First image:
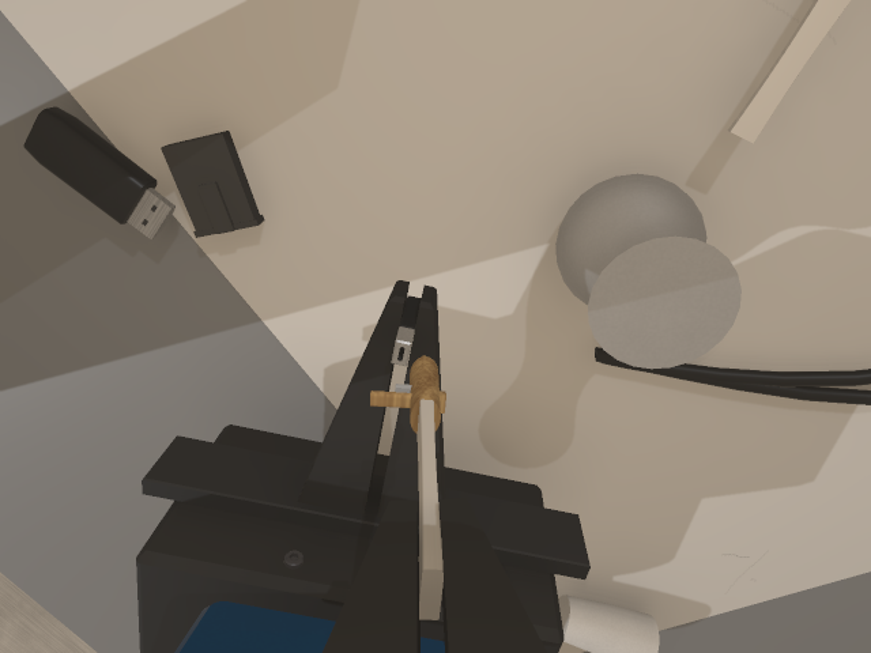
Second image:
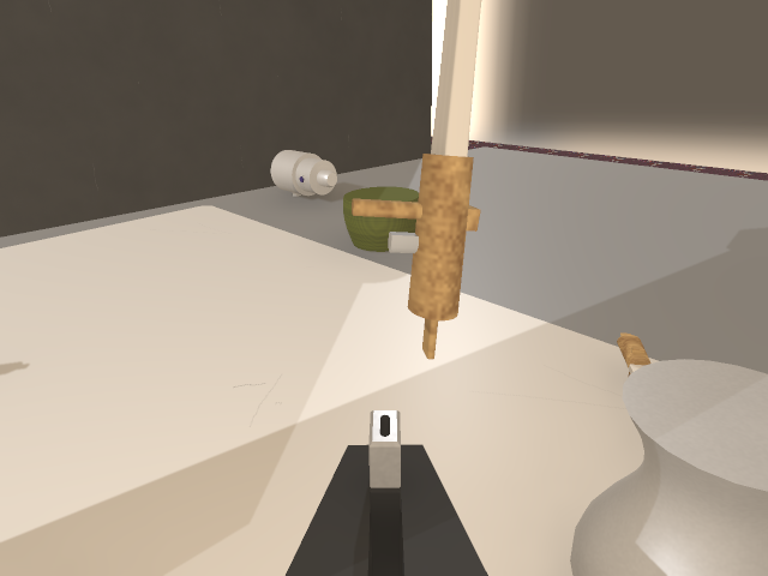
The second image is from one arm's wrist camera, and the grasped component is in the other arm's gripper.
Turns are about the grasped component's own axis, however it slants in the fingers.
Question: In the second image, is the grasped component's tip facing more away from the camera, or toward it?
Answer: Away
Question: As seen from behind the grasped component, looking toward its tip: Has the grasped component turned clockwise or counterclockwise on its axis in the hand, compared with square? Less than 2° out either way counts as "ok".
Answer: Clockwise
